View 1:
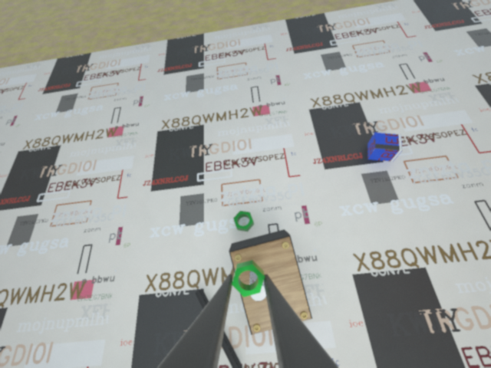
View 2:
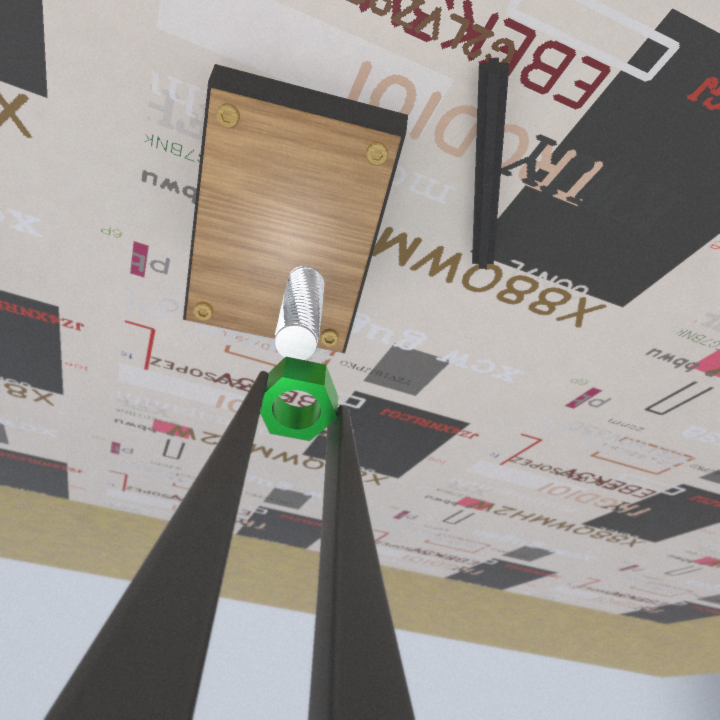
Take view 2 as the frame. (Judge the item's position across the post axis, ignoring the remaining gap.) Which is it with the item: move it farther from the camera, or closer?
Move it closer to the camera, 14 mm.
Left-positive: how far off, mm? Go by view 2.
-3 mm
